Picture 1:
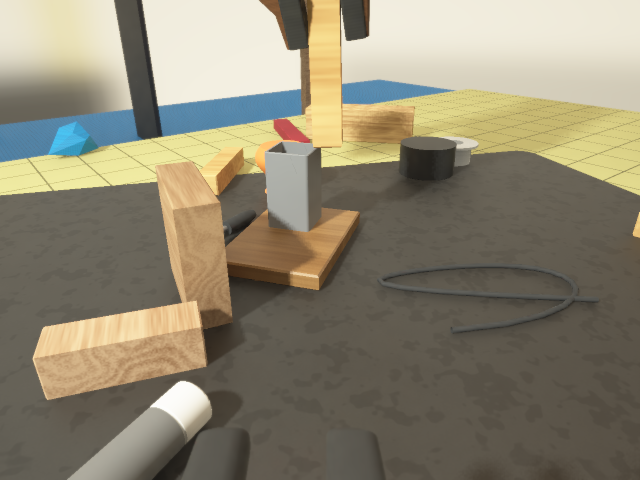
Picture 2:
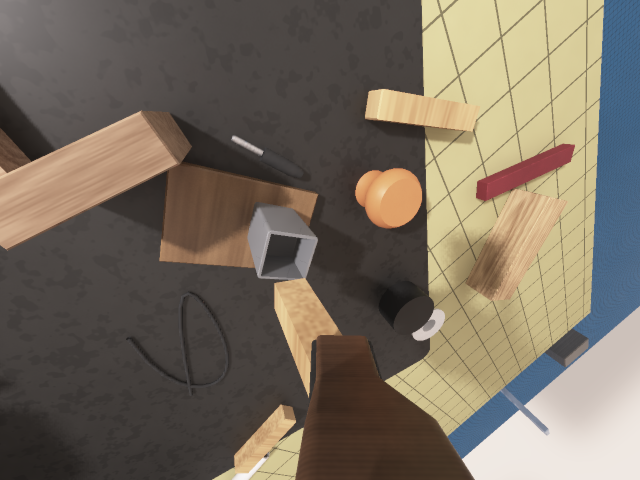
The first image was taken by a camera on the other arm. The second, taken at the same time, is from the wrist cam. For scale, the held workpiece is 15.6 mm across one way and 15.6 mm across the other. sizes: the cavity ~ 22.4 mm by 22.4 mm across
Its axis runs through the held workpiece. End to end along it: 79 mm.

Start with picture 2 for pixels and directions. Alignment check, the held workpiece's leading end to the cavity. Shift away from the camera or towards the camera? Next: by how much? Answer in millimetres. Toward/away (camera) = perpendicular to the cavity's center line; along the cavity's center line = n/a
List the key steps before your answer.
Picture 2: tip at [289, 292], cavity at [288, 257]
Picture 1: tip at [328, 144], cavity at [293, 147]
Let g be the gap along the axis, d the offset away from picture 2's camera, and s the offset to the right in picture 2
s ≈ -6.8 mm
In picture 2 it looks 16.0 mm out along the axis: 0.54 g + 0.84 d + 0.04 s = 16.0
In picture 1 it looks 1.2 mm out along the axis: 0.97 g + 0.06 d + 0.25 s = 1.2
Solving: g = 1.9 mm, d = 18.2 mm
Answer: towards, 18.2 mm

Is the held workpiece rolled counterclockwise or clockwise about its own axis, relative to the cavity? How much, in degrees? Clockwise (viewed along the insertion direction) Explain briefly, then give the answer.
Across its tip, its midline runs from [275, 295] to [302, 290]
Matched to the cavity, that would run from [276, 292] to [301, 292]
So it's rolled about 13° counterclockwise
Answer: counterclockwise, 13 deg

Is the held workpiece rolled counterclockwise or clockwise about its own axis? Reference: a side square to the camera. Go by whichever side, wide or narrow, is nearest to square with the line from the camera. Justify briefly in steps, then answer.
Across its tip, its midline runs from [275, 295] to [302, 290]
Square to the camera, that would run from [276, 299] to [301, 286]
So it's rolled about 23° clockwise
Answer: clockwise

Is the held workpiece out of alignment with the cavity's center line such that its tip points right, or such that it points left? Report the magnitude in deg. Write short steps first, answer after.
Tip at [289, 292]
30 mm back along its center line: [310, 333]
If it were straight, that would be at [307, 335]
The difference has a component of 3.4 px right
At about 2.47 px/mm, that's 3.4 / 2.47 = 1.4 mm
Its rear end leans asin(1.4 / 30) = 3° that way, so its tip points left
Answer: left, 3 deg
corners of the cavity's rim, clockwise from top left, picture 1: [266, 151], [282, 141], [318, 144], [305, 154]
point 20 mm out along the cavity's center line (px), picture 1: [292, 111]
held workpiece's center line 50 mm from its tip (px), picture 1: [325, 47]
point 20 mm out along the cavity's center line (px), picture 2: [300, 280]
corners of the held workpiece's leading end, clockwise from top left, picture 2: [275, 283], [302, 278], [301, 301], [275, 306]
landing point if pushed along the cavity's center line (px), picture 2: [288, 290]
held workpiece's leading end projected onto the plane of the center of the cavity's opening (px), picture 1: [328, 148]
